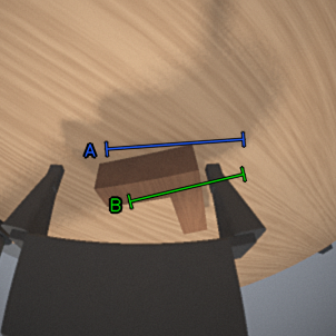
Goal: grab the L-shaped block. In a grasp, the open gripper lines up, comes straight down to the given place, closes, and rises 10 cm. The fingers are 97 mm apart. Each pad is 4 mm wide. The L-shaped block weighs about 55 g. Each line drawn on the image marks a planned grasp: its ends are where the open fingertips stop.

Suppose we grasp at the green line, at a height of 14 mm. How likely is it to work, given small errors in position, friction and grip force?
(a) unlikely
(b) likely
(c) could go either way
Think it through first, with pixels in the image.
Open fingertips: (130, 201) and (243, 174)
Way in: clear.
The fingers overlap it by 12 mm from their tips.
Width at the pads: 23 mm
Once gripped, the pads press on it head-on.
Weight: about 55 g
Center of mass: (170, 191), 12 mm horizontally from the middle of where it's gripped
The pads can hold that.
Answer: b
